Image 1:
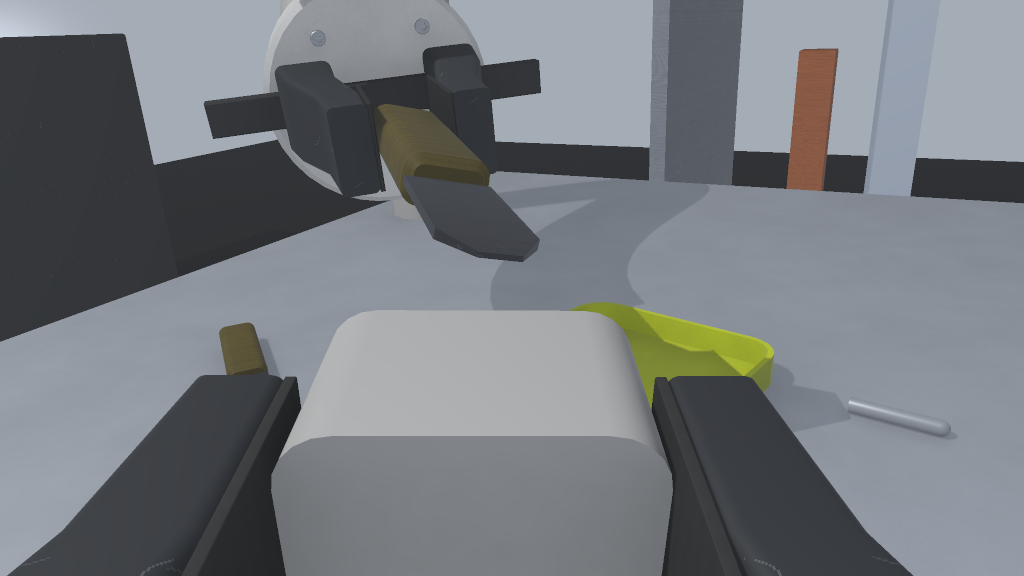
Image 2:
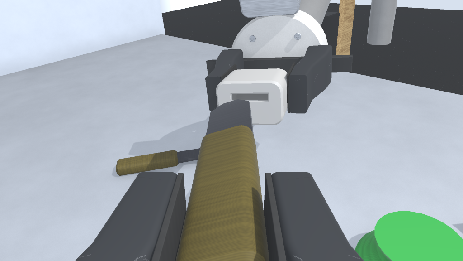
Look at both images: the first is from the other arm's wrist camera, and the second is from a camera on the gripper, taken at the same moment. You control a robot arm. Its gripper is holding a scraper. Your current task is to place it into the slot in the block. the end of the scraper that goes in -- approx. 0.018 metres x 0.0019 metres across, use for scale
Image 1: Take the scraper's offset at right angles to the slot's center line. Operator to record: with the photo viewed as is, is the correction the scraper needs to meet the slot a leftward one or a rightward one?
Leftward
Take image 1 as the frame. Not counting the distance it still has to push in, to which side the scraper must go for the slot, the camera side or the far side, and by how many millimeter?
To the far side, 6 mm.
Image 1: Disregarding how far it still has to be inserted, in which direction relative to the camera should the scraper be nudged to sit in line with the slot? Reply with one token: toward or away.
away
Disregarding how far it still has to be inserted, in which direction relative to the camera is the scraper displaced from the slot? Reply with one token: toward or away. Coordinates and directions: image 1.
toward
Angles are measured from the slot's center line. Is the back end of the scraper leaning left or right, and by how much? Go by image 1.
Left, 16°
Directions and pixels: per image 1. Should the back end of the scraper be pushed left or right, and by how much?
Right, 16°
